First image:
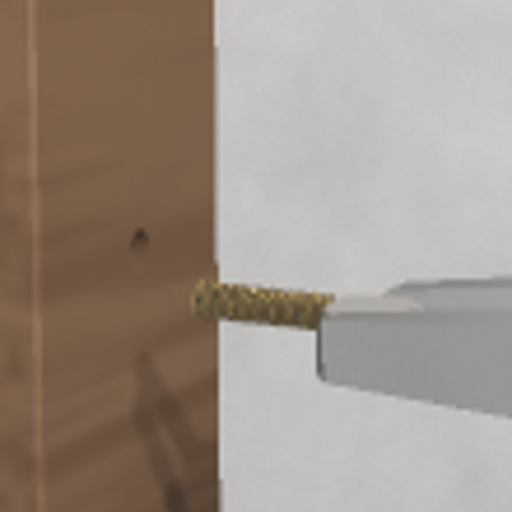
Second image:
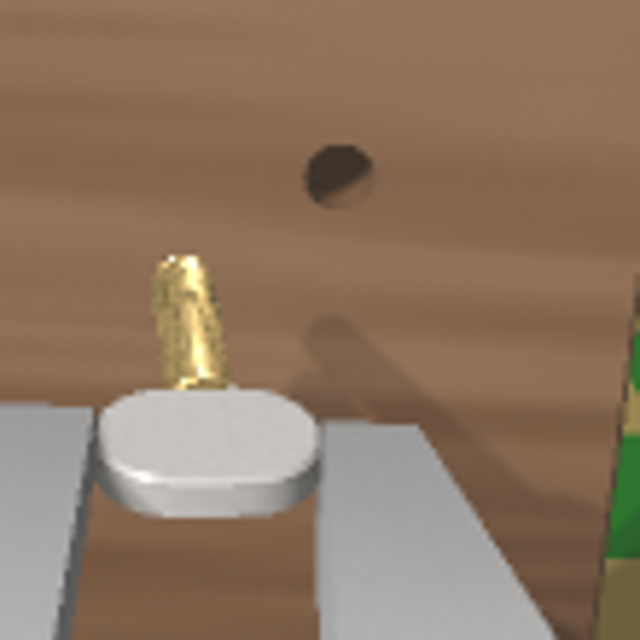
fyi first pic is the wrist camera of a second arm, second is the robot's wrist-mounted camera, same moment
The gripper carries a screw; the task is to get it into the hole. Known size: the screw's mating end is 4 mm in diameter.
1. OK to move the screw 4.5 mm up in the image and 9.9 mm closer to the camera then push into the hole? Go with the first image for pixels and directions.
Not yet. That move goes the wrong way. Tilt the screw's back end 3° up in the image and 6° closer to the camera, pivoting on its tip. Move the screw 4.5 mm up in the image and 9.9 mm farther from the camera. Then guide it straight in.
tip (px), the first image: [198, 298]
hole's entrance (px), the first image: [139, 251]
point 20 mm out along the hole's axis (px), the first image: [314, 261]
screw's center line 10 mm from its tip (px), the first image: [292, 309]
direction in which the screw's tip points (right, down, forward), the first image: [-0.94, -0.08, 0.32]
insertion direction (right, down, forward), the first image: [-0.91, -0.03, 0.41]
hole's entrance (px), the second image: [340, 177]
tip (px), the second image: [182, 281]
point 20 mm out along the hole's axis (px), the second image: [358, 314]
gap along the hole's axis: 11.3 mm
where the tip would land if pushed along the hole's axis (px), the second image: [185, 206]
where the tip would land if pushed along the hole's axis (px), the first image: [98, 292]

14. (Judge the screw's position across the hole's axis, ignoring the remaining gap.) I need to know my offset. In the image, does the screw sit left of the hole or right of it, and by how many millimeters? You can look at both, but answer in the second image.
Left of it, 10.8 mm
